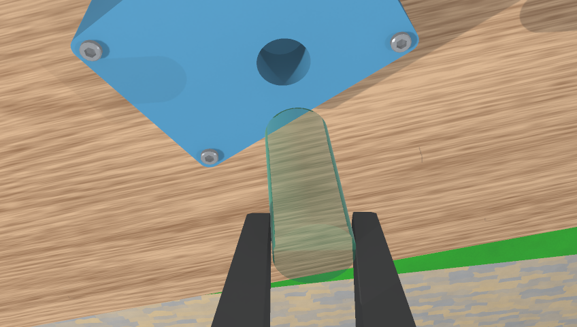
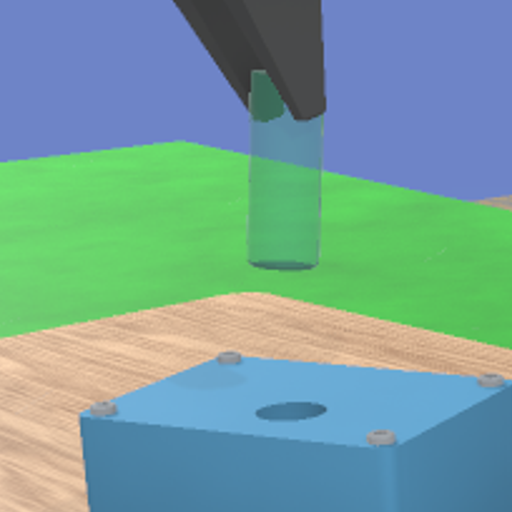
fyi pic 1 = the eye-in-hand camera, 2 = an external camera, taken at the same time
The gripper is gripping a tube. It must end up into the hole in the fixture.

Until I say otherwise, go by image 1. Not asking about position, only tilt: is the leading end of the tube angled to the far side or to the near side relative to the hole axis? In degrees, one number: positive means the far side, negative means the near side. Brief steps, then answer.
If it were straight, the tube would be seen about 40° from end-on
It's seen about 34° from end-on
Its back end leans 40 - 34 = 6° to the near side, so its leading end points to the far side
=> 6
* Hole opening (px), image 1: (283, 62)
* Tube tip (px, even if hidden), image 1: (296, 132)
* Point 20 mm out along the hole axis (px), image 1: (287, 99)
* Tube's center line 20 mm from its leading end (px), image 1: (303, 178)
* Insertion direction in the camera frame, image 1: [-0.07, -0.68, 0.73]
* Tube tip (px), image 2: (283, 265)
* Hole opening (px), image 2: (291, 411)
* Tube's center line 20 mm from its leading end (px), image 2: (285, 180)
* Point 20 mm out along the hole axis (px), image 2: (285, 331)
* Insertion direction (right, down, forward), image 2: [0.04, 0.94, 0.34]
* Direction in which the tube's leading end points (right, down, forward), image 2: [-0.05, 0.96, 0.29]
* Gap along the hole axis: 36.1 mm
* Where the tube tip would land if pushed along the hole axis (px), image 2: (293, 412)
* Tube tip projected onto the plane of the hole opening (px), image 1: (287, 62)
